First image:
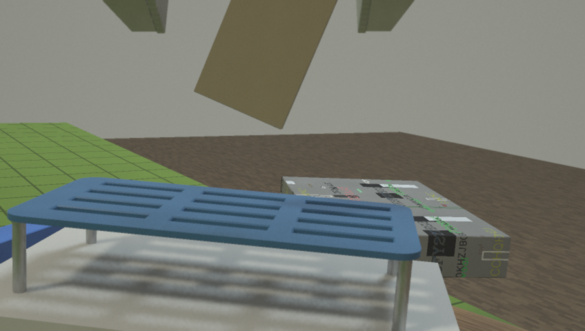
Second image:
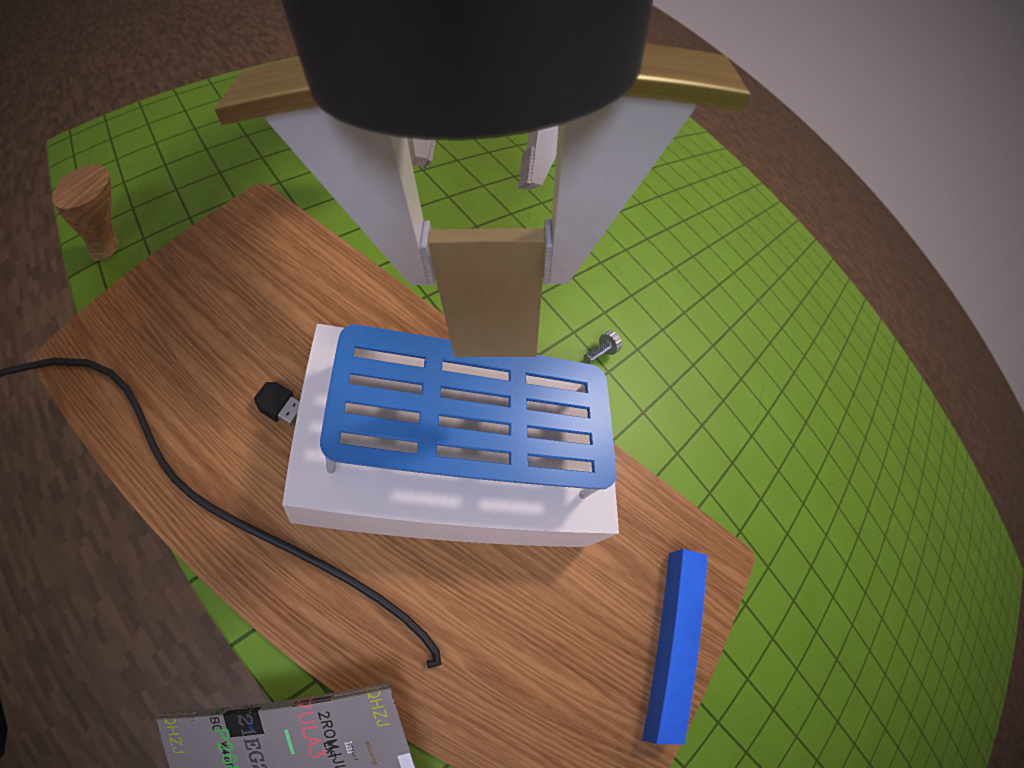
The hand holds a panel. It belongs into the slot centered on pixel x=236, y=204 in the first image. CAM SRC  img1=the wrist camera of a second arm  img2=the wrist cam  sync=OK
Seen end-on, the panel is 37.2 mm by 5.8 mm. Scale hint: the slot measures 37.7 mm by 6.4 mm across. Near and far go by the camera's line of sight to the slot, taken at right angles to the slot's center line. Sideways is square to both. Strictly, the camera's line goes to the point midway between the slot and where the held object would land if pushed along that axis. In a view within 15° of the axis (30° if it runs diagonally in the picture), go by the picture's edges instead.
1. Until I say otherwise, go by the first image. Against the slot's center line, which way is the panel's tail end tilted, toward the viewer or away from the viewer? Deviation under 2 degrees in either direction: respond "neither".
neither

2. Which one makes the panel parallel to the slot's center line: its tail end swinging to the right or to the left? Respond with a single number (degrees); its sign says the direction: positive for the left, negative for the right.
+20

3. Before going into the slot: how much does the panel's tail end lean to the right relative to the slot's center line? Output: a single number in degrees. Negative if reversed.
+20

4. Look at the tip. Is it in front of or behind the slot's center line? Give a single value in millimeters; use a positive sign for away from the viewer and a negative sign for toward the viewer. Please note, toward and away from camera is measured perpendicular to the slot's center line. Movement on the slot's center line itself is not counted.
-17.9

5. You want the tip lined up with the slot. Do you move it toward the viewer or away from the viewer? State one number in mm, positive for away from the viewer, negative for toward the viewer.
+17.9
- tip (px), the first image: (238, 110)
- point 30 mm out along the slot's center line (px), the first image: (239, 135)
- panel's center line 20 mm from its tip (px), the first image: (258, 63)
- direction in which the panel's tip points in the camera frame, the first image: [-0.40, 0.91, 0.12]
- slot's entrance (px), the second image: (475, 424)
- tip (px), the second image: (495, 351)
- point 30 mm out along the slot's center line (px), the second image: (492, 398)
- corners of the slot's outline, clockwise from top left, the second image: (439, 413), (510, 423), (510, 434), (438, 425)
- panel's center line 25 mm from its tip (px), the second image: (493, 322)
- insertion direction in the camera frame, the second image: [-0.32, 0.46, 0.83]
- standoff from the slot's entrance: 42.1 mm
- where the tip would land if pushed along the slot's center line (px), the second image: (471, 392)
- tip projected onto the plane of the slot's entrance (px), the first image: (232, 214)
